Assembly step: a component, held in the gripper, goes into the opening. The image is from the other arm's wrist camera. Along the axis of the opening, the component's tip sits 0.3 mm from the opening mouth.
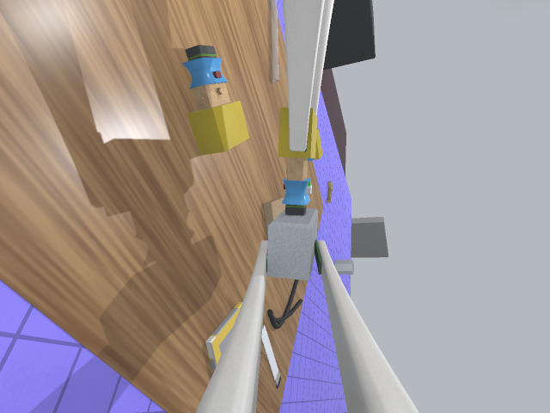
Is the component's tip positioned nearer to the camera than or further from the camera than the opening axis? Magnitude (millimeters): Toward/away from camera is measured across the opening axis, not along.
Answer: Can't tell exactly from this view: probably between 9.0 mm nearer and 4.0 mm further. I'd look again from closer, or from another side.

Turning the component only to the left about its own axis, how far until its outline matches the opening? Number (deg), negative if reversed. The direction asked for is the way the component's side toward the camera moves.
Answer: 0
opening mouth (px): (296, 213)
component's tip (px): (296, 212)
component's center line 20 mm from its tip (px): (297, 175)
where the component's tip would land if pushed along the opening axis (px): (296, 213)
